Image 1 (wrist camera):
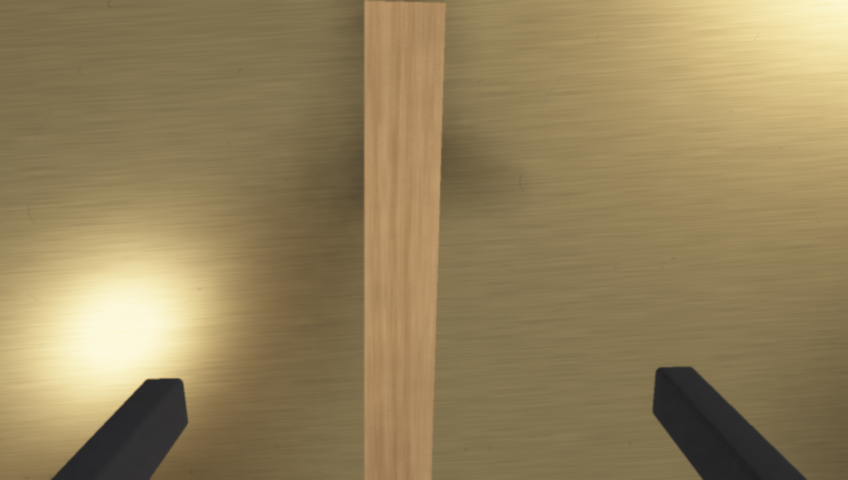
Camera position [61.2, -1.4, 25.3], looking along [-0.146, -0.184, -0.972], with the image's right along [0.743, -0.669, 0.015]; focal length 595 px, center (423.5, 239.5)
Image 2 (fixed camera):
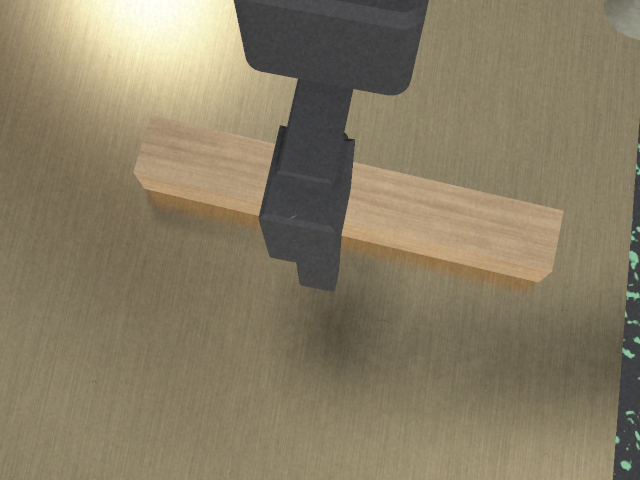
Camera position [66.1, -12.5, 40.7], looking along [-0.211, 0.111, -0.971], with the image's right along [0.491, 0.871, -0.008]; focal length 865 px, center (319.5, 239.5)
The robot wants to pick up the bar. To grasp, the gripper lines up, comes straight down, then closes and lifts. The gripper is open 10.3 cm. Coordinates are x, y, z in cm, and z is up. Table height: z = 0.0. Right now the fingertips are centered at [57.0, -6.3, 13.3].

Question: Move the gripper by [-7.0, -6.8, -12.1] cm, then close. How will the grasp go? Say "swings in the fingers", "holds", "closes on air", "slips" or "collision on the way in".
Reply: holds

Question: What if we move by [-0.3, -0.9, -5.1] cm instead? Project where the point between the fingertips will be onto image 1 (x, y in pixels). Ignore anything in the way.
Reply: [433, 340]

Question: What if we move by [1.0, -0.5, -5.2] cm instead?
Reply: [454, 303]

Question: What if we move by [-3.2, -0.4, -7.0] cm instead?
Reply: [357, 360]

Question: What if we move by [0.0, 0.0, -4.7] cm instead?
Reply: [419, 318]
